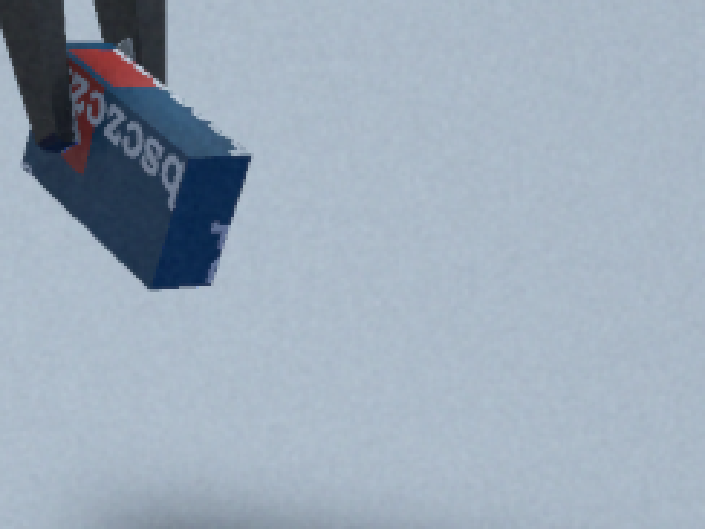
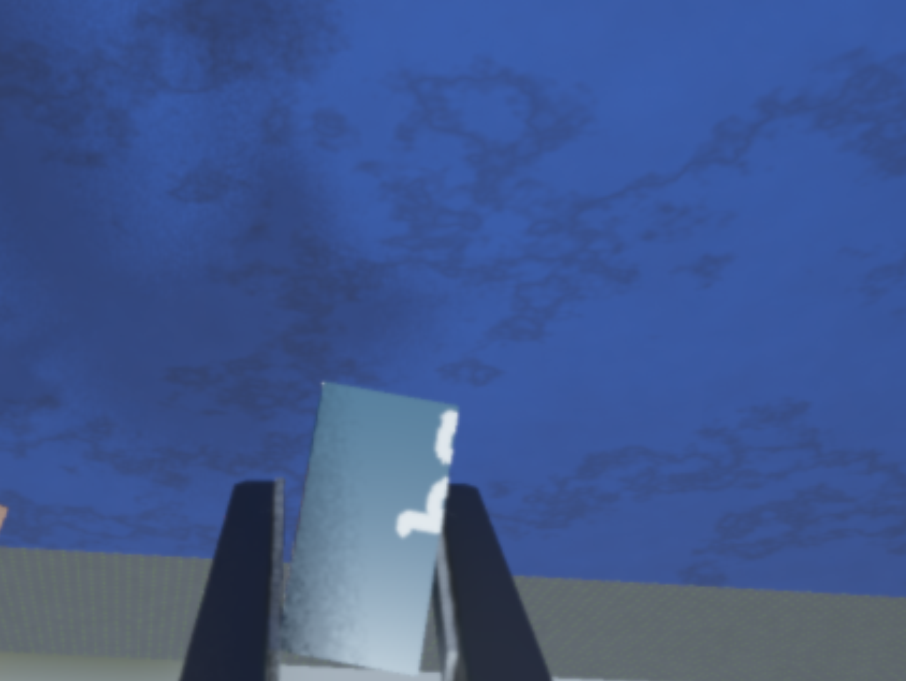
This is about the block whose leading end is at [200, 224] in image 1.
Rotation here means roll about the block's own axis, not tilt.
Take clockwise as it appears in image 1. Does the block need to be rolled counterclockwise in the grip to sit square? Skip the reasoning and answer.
No

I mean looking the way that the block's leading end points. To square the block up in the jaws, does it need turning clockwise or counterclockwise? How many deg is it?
Counterclockwise, 9 deg

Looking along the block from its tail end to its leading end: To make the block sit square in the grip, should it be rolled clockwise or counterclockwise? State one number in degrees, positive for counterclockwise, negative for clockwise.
9

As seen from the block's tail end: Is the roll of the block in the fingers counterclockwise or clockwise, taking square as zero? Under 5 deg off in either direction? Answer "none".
Clockwise
